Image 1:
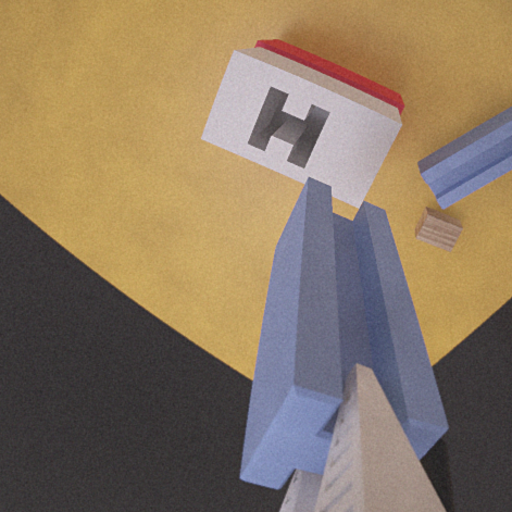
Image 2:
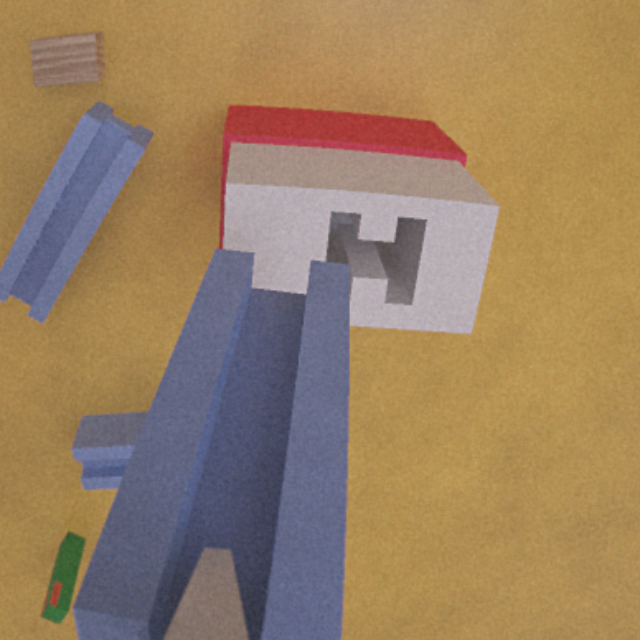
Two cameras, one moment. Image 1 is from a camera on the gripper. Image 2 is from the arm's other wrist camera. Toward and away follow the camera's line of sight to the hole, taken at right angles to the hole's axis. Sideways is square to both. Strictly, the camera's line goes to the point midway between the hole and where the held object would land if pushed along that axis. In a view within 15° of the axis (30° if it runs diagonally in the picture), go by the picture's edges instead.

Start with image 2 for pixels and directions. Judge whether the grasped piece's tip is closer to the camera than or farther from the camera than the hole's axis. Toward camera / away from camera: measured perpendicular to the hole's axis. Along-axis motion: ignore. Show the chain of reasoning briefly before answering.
Image 2: tip at (276, 313), hole at (373, 259)
Image 1: tip at (329, 227), hole at (287, 128)
Let g be the gap along the axis, d the offset away from image 2's camera, and s the offset to the right in image 2
s ≈ -33.4 mm
In image 2 it looks 4.7 mm out along the axis: 0.43 g + 0.89 d + 0.13 s = 4.7
In image 1 it looks 18.4 mm out along the axis: 0.27 g - 0.77 d + 0.58 s = 18.4
Solving: g = 71.0 mm, d = -24.2 mm
Answer: Closer

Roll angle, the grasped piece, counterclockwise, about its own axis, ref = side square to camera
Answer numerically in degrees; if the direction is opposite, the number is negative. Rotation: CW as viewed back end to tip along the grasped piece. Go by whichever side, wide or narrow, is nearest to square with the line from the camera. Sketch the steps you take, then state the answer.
Across its tip, its midline runs from (217, 305) to (336, 320)
Square to the camera, that would run from (217, 301) to (336, 324)
So it's rolled about 4° counterclockwise
Answer: 4

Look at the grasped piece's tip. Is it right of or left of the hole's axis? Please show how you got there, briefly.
Tip at (276, 313), hole at (373, 259)
Gap along the axis ≈ 72.1 mm
Pushed straight in, it lands at (271, 219)
Its miss has a component of 90.6 px left
Scale that way ≈ 2.72 px/mm
Offset = 90.6 / 2.72 = 33.3 mm
Answer: Left

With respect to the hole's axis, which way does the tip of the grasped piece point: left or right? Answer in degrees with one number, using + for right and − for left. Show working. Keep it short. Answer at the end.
Tip at (276, 313)
50 mm back along its center line: (255, 424)
If it were straight, that would be at (282, 424)
The difference has a component of 26.4 px left
At about 4.68 px/mm, that's 26.4 / 4.68 = 5.6 mm
Its back end leans asin(5.6 / 50) = 6° that way, so its tip points right
Answer: 6

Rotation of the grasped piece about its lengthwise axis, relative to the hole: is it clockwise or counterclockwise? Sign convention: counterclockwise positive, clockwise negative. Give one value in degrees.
-1

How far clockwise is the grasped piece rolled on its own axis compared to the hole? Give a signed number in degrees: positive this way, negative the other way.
1
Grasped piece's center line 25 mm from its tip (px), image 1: (330, 255)
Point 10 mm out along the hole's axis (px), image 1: (284, 131)
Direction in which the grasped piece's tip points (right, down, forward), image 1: [-0.07, -0.49, 0.87]
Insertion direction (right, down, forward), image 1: [0.04, -0.46, 0.89]
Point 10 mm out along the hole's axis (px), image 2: (377, 270)
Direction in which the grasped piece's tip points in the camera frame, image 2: [0.13, -0.57, 0.81]
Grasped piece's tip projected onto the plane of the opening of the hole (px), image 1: (341, 177)

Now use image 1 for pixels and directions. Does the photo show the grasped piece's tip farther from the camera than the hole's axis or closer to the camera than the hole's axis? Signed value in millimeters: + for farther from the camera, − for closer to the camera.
11.1
